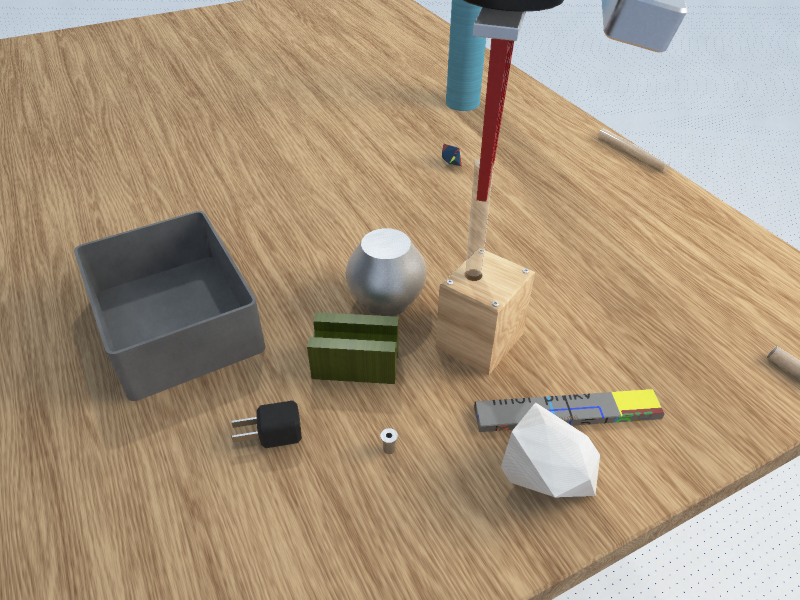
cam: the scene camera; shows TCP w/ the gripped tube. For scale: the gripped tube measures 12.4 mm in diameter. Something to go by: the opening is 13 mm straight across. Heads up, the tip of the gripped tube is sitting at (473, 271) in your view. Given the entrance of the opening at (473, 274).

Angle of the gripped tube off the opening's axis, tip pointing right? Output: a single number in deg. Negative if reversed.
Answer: +1
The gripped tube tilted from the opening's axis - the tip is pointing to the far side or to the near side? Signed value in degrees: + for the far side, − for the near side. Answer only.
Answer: +2
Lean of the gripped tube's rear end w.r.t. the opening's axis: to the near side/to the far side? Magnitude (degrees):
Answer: near side, 2°
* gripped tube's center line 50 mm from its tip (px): (478, 219)
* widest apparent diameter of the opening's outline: 17 px
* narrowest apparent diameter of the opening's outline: 11 px
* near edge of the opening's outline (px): (472, 280)
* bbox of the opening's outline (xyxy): [465, 269, 481, 280]
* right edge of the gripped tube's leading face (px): (481, 272)
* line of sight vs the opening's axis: 49°
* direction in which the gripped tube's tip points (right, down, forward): [0.01, 0.70, 0.71]
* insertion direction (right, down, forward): [0.00, 0.73, 0.68]
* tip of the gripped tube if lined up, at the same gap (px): (473, 271)
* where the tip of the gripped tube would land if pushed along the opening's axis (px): (473, 274)
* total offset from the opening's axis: 0 mm
